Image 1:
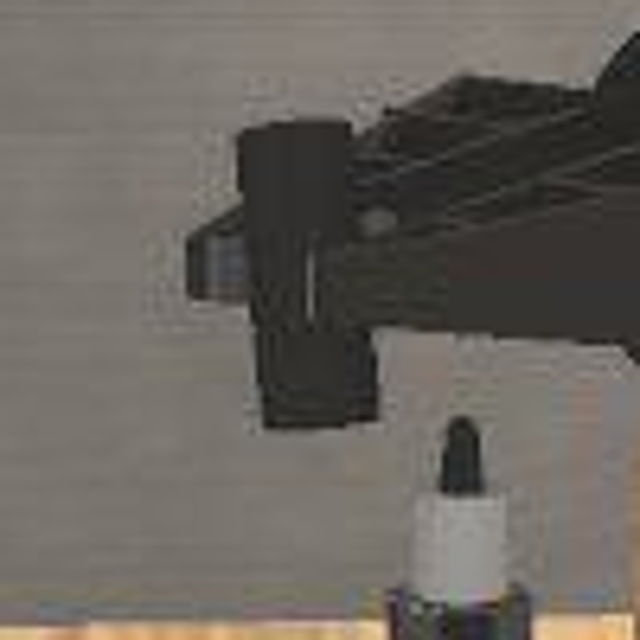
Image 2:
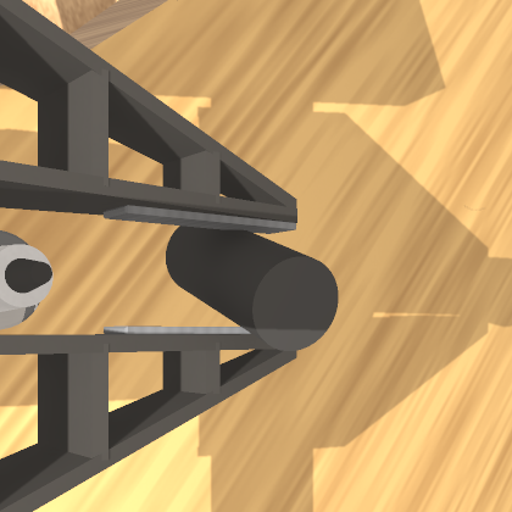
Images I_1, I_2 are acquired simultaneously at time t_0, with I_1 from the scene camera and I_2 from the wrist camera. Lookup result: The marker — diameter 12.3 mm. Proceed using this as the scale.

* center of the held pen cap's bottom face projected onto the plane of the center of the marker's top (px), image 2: (190, 256)
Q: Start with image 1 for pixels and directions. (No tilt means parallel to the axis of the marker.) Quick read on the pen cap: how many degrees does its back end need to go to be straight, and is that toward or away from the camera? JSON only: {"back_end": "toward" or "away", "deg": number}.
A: {"back_end": "toward", "deg": 17}
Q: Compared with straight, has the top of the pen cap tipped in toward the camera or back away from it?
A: It has tipped 17 degrees back away from the camera.
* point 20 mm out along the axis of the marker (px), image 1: (463, 265)
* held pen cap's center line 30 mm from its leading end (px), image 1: (297, 179)
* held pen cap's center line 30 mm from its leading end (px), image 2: (277, 294)
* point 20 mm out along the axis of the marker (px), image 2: (92, 265)
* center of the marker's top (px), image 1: (462, 420)
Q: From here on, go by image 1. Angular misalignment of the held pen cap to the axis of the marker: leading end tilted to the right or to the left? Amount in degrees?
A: right, 6°
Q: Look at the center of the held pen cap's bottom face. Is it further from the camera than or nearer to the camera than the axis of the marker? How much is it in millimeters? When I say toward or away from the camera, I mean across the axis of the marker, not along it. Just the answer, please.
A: nearer, 23.2 mm
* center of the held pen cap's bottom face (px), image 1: (322, 424)
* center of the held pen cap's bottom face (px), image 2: (202, 254)
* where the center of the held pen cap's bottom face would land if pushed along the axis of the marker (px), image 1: (322, 459)
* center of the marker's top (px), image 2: (41, 272)
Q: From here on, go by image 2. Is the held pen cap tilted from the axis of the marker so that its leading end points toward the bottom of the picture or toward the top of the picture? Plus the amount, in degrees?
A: up, 15°
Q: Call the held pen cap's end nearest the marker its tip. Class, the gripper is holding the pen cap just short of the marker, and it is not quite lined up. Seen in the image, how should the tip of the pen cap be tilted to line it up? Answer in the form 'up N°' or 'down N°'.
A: down 15°
